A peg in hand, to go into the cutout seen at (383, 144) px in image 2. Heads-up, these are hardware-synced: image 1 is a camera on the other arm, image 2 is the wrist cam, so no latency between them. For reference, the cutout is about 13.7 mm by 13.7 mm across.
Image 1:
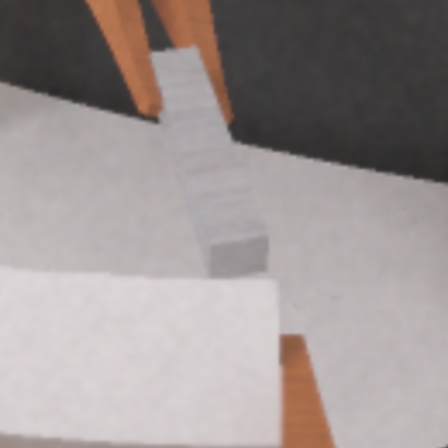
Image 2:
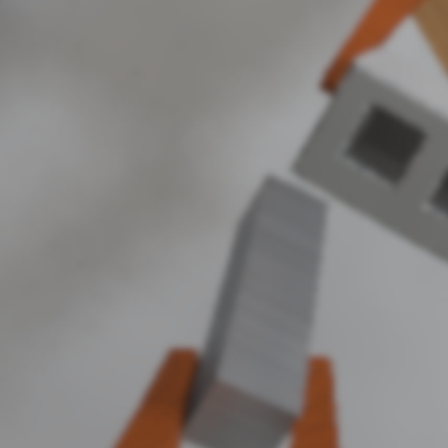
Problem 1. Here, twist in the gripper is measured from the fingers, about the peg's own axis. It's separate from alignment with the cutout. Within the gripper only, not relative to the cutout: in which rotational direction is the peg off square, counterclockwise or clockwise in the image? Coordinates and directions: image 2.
Clockwise

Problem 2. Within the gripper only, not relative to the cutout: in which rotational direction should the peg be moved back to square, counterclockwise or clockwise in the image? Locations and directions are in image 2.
Counterclockwise

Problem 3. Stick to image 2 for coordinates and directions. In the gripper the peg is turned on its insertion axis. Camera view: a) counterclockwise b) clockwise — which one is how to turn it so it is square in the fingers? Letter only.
a

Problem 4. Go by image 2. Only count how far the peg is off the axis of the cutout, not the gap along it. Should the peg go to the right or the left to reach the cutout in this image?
The right

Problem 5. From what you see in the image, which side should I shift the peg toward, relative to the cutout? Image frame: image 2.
The right

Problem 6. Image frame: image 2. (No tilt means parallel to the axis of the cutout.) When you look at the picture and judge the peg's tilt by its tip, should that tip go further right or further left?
The tip should go further right.

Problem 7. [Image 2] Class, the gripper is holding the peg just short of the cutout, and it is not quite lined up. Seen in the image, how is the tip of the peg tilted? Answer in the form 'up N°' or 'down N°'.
up 14.6°

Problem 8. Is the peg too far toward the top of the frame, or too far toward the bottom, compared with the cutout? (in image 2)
Too far toward the bottom

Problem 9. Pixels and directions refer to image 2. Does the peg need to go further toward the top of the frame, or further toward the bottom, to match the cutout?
Further toward the top
